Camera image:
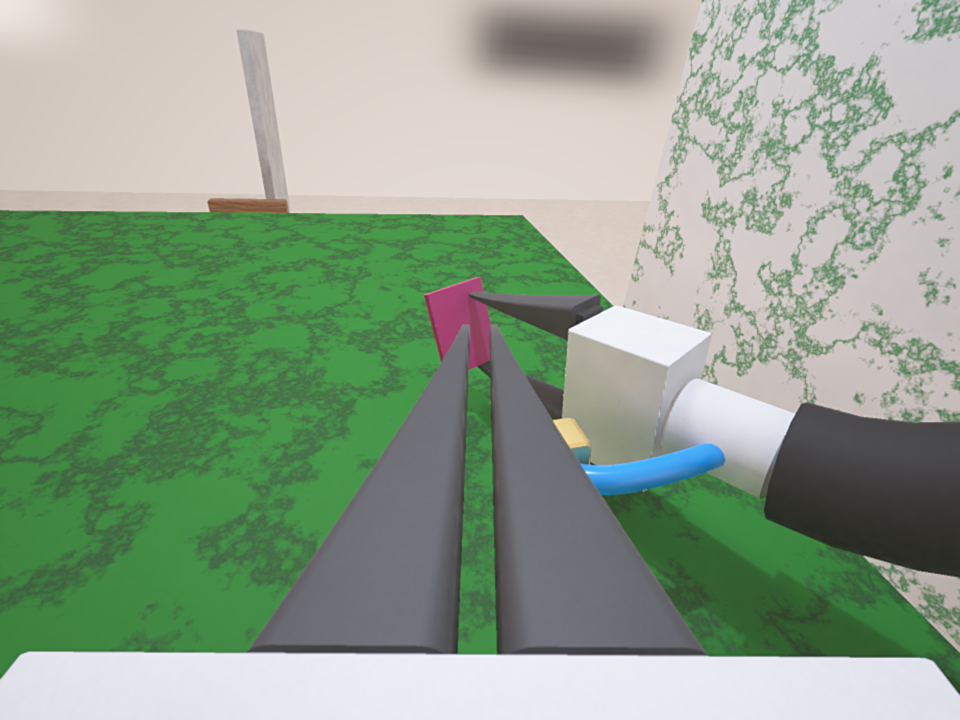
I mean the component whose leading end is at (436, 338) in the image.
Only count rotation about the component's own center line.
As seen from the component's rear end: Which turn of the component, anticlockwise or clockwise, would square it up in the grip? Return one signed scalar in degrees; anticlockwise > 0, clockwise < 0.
16
